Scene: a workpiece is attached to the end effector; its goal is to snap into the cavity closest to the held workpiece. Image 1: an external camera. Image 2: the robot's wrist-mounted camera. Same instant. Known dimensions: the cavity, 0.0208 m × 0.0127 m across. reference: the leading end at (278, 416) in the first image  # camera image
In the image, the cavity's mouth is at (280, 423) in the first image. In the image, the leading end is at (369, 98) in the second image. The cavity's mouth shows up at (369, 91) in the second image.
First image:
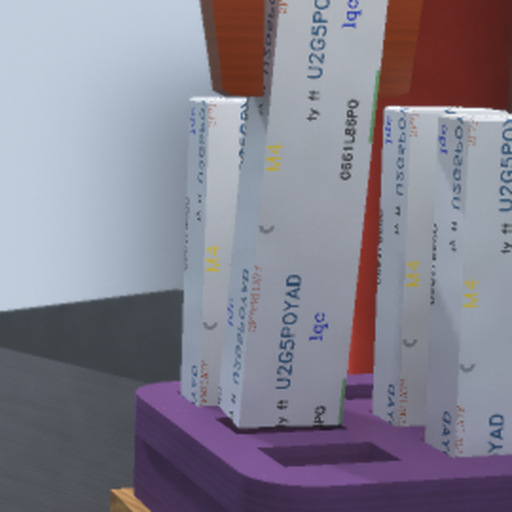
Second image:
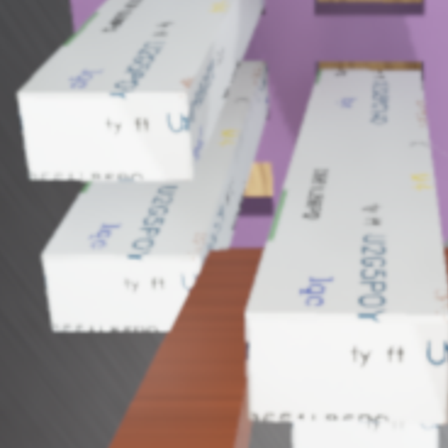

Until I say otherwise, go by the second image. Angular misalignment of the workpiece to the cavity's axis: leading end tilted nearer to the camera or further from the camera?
further
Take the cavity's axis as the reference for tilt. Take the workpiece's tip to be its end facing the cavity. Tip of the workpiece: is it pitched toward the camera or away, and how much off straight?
Away, 8°
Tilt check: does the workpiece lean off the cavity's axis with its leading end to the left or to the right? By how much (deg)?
1° right
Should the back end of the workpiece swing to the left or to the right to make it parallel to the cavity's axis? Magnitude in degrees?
1° right
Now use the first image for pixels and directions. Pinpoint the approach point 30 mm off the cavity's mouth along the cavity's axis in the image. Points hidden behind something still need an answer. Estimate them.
(286, 256)
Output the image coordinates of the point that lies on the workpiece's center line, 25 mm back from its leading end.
(292, 282)
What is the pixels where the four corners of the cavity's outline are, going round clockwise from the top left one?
(213, 418), (320, 413), (348, 429), (237, 434)
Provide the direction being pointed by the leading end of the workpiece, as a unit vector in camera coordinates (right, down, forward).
[-0.09, 0.98, 0.20]
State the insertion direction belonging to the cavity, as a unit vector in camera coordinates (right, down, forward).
[-0.03, 1.00, 0.08]
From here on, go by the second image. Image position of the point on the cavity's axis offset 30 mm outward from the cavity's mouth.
(367, 177)
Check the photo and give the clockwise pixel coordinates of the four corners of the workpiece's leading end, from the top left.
(321, 71), (417, 72), (417, 124), (322, 123)
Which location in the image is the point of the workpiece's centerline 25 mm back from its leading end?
(365, 149)
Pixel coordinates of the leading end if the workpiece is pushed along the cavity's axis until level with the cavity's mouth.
(369, 95)
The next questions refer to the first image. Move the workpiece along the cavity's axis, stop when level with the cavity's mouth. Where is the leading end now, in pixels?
(278, 422)
